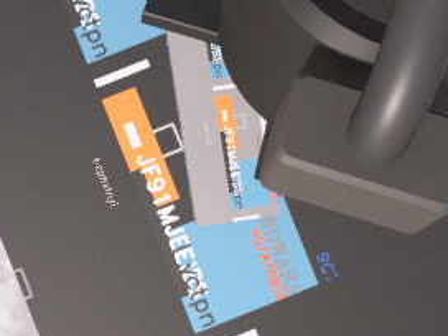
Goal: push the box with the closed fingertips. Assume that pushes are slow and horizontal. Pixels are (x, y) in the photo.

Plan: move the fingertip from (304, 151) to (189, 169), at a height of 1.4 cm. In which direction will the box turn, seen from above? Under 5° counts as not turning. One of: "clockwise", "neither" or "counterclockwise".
clockwise
